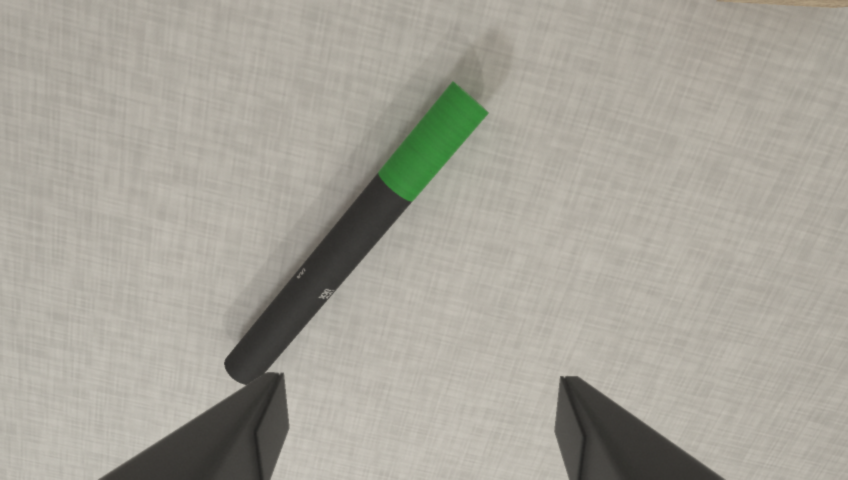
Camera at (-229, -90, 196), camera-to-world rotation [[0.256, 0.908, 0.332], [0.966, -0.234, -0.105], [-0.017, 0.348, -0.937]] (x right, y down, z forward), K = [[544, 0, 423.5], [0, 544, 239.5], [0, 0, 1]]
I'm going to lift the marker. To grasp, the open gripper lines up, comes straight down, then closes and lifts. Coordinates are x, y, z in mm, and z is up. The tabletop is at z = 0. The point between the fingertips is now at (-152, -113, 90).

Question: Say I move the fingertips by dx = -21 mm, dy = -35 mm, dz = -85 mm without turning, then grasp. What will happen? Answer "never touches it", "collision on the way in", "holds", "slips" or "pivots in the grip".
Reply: holds

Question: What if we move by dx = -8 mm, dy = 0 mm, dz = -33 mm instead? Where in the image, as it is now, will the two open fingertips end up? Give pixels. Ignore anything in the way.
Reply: (306, 307) and (527, 310)

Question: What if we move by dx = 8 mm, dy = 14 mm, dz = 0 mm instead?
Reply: (353, 416) and (621, 420)

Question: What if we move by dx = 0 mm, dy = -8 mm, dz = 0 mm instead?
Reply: (253, 407) and (521, 411)

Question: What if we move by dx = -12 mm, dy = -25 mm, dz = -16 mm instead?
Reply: (195, 344) and (437, 347)

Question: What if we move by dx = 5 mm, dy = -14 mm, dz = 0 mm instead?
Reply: (240, 428) and (503, 432)
